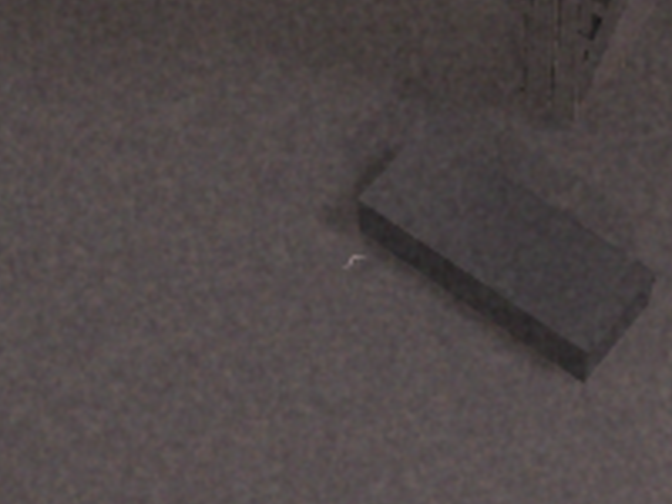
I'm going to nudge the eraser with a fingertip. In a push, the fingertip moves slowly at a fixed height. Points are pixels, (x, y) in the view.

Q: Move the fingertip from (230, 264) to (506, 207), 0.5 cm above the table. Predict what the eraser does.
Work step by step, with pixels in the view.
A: In the view, it goes mostly right.
The center of mass is at (503, 251).
The push's line passes above the center of mass.
Pushing right, above the center of mass, turns it clockwise.
Answer: It slides, and turns clockwise by about 55° (seen from above).
